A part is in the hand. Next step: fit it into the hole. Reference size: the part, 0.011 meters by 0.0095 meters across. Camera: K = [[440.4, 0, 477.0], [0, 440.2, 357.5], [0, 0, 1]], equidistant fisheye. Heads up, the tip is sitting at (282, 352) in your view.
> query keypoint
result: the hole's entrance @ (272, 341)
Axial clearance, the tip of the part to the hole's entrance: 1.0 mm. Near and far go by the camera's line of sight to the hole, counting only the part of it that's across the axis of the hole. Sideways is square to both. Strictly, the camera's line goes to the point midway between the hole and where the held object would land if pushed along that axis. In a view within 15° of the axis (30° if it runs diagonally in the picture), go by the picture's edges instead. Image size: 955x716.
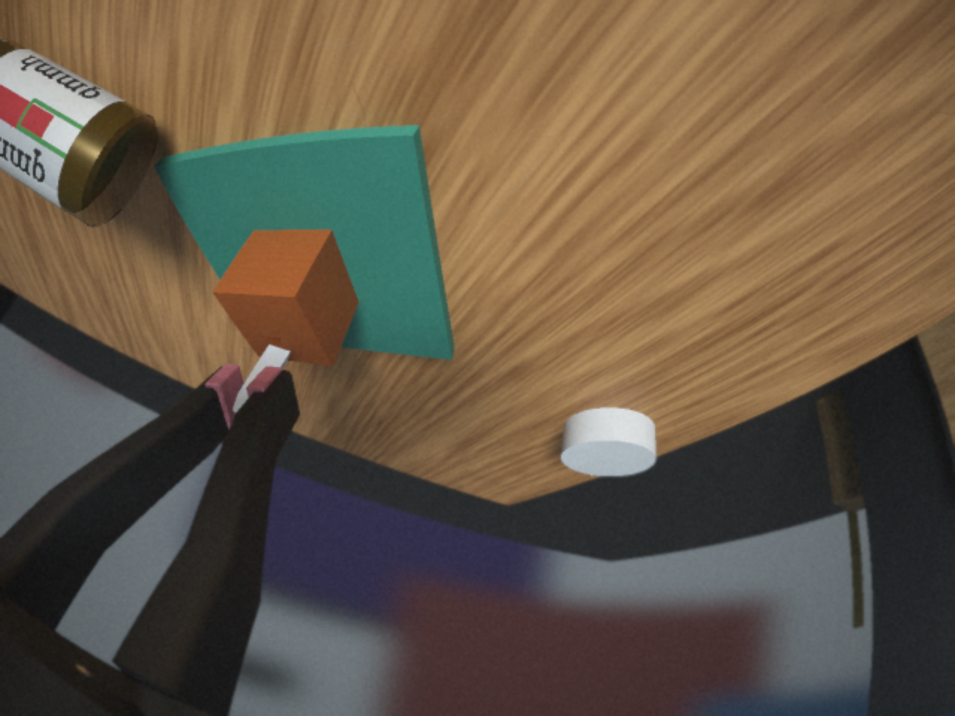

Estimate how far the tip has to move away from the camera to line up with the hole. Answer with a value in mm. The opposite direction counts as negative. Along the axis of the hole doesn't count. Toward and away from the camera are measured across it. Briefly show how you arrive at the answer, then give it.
Tip at (282, 352), hole at (272, 341)
Gap along the axis ≈ 1.0 mm
Pushed straight in, it lands at (283, 350)
Its miss has a component of 3.0 px away from the camera
Scale that way ≈ 1.1 px/mm
Offset = 3.0 / 1.1 = 2.7 mm
=> -2.7
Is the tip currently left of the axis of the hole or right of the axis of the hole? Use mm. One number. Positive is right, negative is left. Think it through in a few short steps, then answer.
Tip at (282, 352), hole at (272, 341)
Gap along the axis ≈ 1.0 mm
Pushed straight in, it lands at (283, 350)
Its miss has a component of 13.6 px right
Scale that way ≈ 2.43 px/mm
Offset = 13.6 / 2.43 = 5.6 mm
=> 5.6
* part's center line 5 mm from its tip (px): (276, 362)
